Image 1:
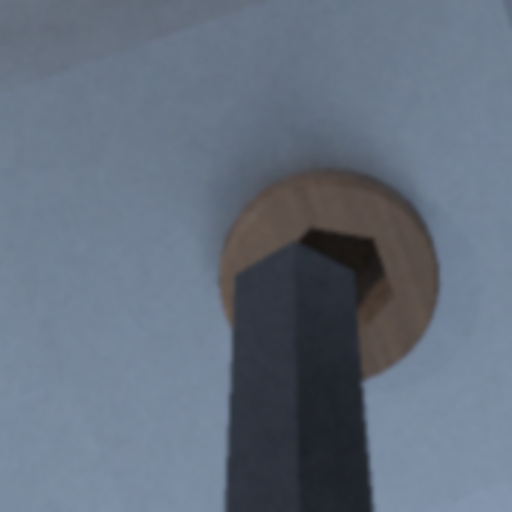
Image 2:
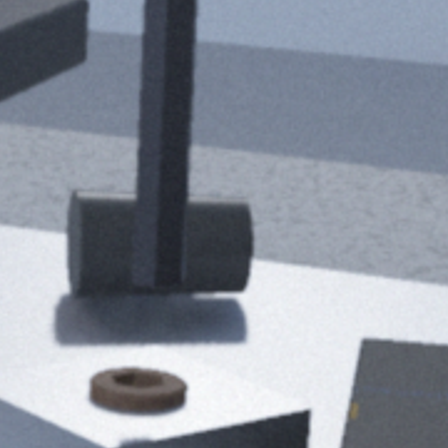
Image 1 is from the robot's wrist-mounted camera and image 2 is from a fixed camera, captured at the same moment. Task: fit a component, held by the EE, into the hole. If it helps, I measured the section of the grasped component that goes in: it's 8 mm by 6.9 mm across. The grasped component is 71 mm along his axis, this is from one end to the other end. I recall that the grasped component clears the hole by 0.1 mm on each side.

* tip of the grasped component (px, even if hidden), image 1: (294, 303)
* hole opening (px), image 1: (330, 285)
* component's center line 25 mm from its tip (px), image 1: (298, 460)
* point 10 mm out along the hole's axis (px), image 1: (342, 338)
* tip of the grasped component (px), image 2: (158, 283)
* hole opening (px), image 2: (138, 380)
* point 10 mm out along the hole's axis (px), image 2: (142, 311)
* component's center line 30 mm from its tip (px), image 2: (167, 71)
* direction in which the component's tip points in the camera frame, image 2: [-0.02, 0.98, 0.20]
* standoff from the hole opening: 13.0 mm
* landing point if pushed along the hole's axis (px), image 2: (153, 372)
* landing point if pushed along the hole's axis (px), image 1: (283, 236)
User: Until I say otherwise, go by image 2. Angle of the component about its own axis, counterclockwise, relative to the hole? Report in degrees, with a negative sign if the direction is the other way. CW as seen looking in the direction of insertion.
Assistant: -18
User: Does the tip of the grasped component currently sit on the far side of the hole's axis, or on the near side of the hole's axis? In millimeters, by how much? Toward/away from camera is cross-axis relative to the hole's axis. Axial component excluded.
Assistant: far side, 4.0 mm
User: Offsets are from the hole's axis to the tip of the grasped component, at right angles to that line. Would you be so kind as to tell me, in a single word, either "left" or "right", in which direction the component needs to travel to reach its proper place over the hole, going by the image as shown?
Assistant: left
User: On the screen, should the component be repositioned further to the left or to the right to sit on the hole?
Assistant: It should be repositioned further to the left.
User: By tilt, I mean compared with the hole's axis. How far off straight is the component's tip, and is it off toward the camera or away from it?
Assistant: 3°, toward the camera
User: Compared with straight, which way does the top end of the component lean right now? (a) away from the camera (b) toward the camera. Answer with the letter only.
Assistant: a
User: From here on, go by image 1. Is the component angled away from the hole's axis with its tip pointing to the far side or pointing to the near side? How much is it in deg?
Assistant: far side, 1 degree
